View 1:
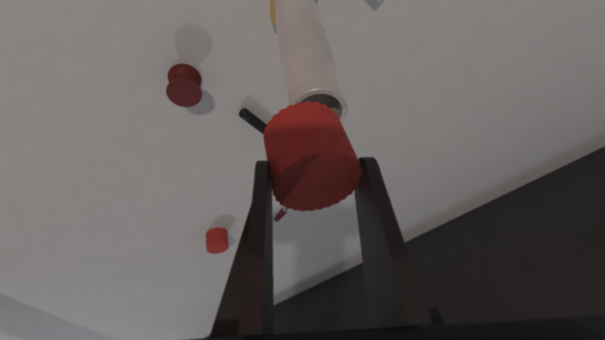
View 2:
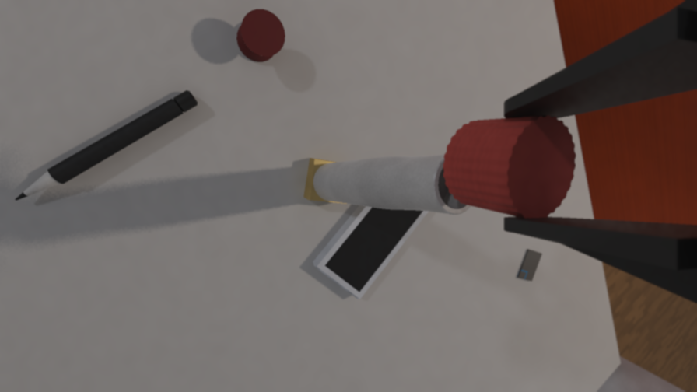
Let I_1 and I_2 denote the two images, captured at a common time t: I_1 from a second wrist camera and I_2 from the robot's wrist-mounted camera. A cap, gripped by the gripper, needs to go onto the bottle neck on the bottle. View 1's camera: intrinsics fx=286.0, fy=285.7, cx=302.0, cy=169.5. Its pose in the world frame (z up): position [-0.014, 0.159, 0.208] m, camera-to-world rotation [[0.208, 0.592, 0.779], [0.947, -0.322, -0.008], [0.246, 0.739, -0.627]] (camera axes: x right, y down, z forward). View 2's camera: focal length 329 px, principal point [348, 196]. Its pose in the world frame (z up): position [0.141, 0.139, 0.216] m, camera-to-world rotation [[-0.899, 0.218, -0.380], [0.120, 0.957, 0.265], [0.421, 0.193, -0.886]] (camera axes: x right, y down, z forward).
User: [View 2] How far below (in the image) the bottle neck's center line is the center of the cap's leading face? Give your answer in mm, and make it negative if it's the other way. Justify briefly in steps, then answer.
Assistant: Leading end at [475, 163], bottle neck at [457, 183]
Gap along the axis ≈ 9.2 mm
Pushed straight on, it lands at [455, 164]
Its miss has a component of 19.4 px up in the image
Scale that way ≈ 2.78 px/mm
Offset = 19.4 / 2.78 = 7.0 mm
Answer: -7.0

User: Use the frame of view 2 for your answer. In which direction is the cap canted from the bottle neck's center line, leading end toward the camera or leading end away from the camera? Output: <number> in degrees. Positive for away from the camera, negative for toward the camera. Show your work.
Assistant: Leading end at [475, 163]
20 mm back along its center line: [531, 168]
If it were straight, that would be at [532, 160]
The difference has a component of 0.4 px toward the camera
At about 2.33 px/mm, that's 0.4 / 2.33 = 0.2 mm
Its rear end leans asin(0.2 / 20) = 1° that way, so its leading end points away from the camera
Answer: 1

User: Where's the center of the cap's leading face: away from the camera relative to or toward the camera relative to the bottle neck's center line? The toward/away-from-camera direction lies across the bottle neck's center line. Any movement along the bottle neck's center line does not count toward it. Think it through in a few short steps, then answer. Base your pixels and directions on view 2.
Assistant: View 2: leading end at [475, 163], bottle neck at [457, 183]
View 1: leading end at [302, 134], bottle neck at [318, 114]
Let g be the gap along the axis, d the offset away from view 2's camera, and s the offset downward in view 2
s ≈ -7.0 mm
In view 2 it looks 5.6 mm out along the axis: 0.7 g + 0.71 d + 0.03 s = 5.6
In view 1 it looks 5.6 mm out along the axis: 0.63 g - 0.77 d + 0.14 s = 5.6
Solving: g = 9.3 mm, d = -1.0 mm
Answer: toward
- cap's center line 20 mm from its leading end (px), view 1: [315, 176]
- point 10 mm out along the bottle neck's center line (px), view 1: [322, 131]
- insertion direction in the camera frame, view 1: [-0.10, -0.75, 0.66]
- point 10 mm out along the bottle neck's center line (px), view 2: [479, 184]
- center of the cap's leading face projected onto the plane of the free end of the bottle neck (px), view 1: [300, 118]
